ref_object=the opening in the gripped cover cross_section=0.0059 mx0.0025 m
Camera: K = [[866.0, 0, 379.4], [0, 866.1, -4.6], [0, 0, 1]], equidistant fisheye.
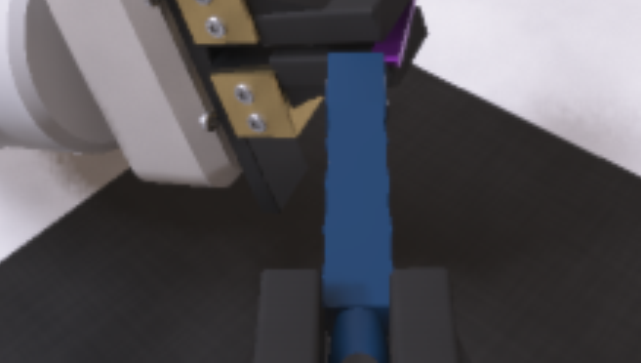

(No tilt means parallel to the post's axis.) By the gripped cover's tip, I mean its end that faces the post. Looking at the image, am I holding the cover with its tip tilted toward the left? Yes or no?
Yes

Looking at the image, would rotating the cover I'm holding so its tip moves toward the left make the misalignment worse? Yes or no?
Yes

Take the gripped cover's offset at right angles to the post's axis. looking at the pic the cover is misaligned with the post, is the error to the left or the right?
to the left

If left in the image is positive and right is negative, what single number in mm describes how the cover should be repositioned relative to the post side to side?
-5.0 mm

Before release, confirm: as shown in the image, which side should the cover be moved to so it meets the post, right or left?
Right

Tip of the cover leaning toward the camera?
No

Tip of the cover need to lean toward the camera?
Yes

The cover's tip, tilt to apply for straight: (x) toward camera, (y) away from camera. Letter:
x

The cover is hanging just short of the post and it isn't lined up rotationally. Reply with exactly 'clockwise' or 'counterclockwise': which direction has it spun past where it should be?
clockwise

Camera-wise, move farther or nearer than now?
Nearer

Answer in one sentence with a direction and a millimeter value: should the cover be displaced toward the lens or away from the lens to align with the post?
It should be displaced 2.0 mm toward the lens.
